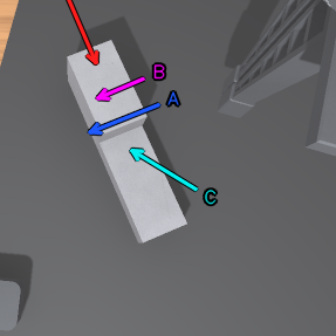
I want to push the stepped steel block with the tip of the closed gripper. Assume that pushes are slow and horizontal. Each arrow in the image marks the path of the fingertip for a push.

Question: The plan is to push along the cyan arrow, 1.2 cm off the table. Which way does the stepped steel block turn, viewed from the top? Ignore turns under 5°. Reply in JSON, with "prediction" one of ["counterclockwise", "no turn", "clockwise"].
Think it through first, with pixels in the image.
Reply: The push goes from [196, 189] to [132, 150].
In the image, it goes mostly left.
The center of mass is at [117, 129].
The push's line passes below the center of mass.
Pushing left, below the center of mass, turns it clockwise.
Answer: {"prediction": "clockwise"}
